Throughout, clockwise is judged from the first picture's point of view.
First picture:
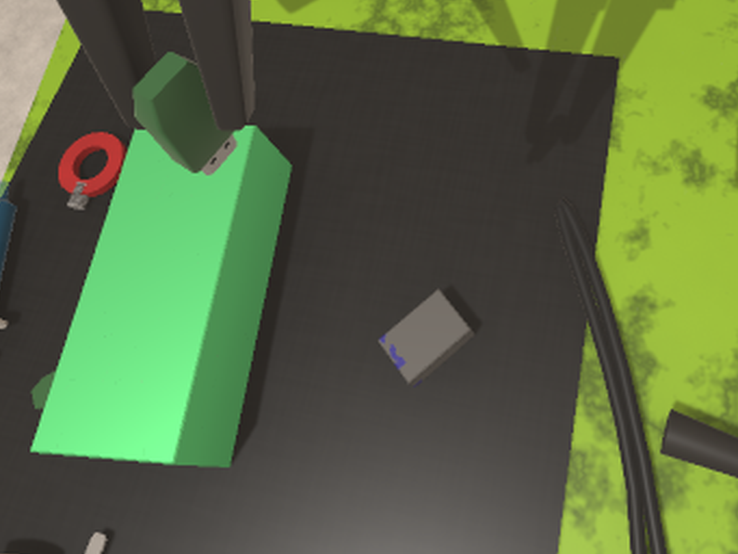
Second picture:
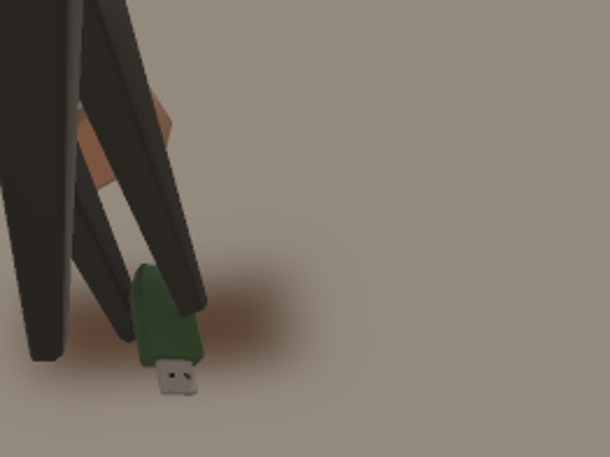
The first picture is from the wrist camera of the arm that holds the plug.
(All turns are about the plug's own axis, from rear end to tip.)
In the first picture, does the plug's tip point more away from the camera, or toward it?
away
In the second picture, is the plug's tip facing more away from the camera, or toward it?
toward
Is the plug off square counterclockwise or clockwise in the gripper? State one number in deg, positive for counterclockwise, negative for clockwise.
-30
